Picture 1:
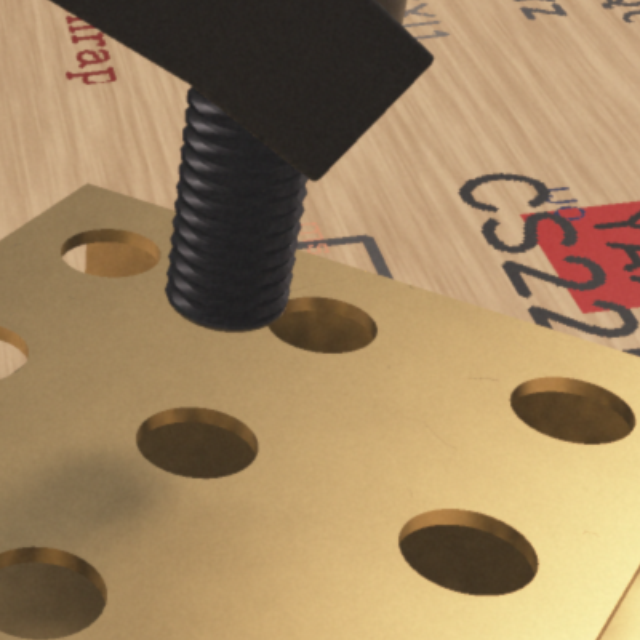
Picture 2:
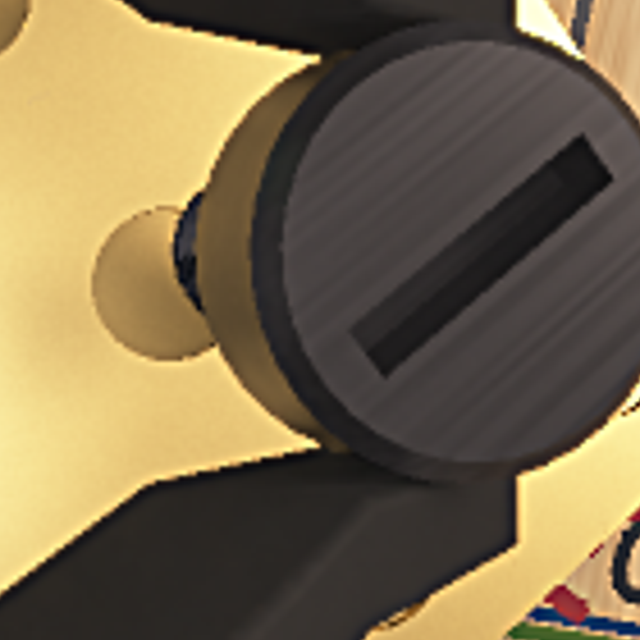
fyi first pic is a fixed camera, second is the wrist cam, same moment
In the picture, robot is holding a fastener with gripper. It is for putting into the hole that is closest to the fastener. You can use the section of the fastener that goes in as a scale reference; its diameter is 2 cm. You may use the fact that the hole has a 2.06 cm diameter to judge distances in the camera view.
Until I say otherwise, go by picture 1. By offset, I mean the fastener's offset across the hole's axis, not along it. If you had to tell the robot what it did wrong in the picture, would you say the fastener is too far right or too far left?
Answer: I'd say it's too far right.
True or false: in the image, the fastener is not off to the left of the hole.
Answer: True
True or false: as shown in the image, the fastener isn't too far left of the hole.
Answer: True
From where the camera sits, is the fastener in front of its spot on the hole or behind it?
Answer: behind
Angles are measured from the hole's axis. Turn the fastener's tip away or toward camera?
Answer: toward
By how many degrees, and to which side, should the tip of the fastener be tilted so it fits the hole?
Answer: 1.9° to the right
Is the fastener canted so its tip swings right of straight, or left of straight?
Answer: Left
